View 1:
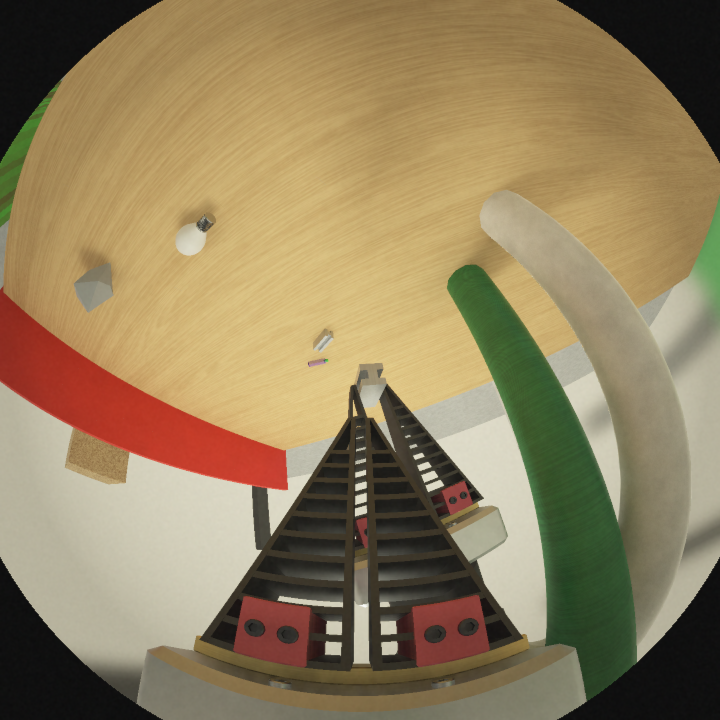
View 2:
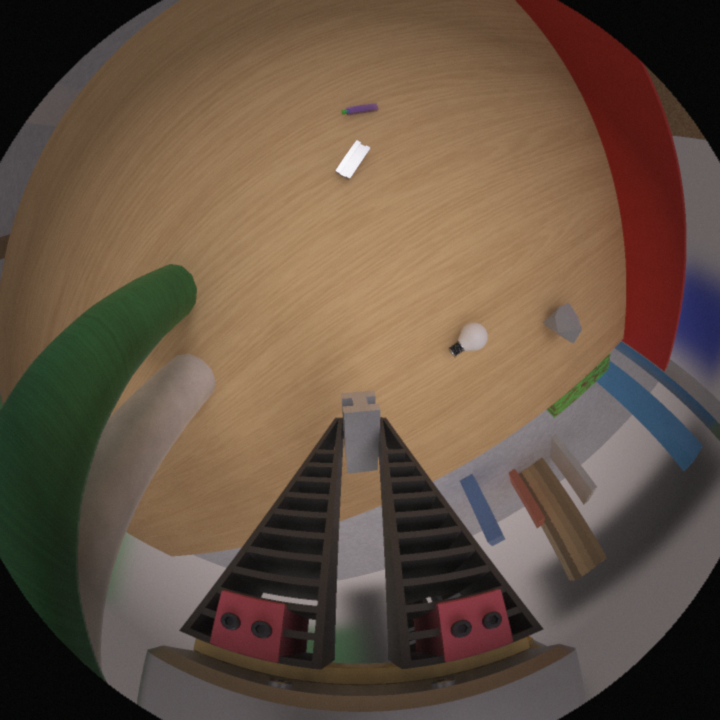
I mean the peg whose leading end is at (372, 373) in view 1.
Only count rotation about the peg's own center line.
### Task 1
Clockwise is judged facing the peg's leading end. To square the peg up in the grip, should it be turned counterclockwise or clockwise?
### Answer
counterclockwise

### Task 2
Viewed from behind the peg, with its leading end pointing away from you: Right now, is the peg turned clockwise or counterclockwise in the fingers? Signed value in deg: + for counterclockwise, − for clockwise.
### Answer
8
